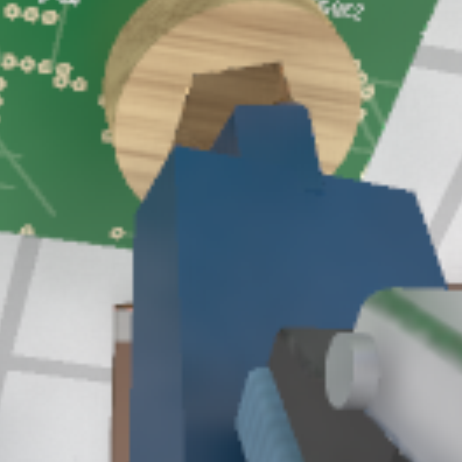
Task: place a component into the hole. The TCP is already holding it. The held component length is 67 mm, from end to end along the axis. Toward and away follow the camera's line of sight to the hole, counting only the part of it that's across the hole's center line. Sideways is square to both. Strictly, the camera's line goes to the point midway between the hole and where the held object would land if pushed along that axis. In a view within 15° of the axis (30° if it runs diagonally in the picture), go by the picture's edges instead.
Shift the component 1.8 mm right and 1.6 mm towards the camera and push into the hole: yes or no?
No. That move goes the wrong way. Tilt the component's back end 12° right and 16° towards the camera, pivoting on its tip. Roll it 4° counterclockwise, as seen from its back end. Move the component 1.8 mm left and 1.6 mm towards the camera. Then slide it straight in.
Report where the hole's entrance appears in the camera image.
(236, 123)
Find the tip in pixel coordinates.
(261, 135)
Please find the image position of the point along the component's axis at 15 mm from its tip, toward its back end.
(278, 245)
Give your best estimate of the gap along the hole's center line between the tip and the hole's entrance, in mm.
2.0
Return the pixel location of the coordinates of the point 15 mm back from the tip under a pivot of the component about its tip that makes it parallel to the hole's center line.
(295, 205)
